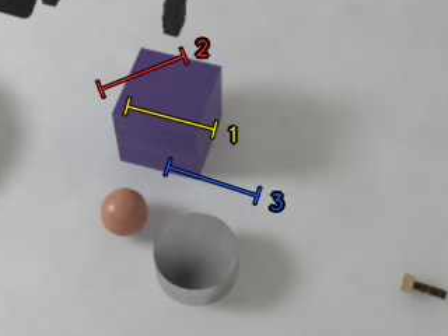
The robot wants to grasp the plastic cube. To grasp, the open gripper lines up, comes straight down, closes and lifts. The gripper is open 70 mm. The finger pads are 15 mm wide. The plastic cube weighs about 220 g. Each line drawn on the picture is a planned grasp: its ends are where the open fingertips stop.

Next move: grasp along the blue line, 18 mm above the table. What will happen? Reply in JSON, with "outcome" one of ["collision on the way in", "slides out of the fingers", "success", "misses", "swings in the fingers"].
{"outcome": "collision on the way in"}
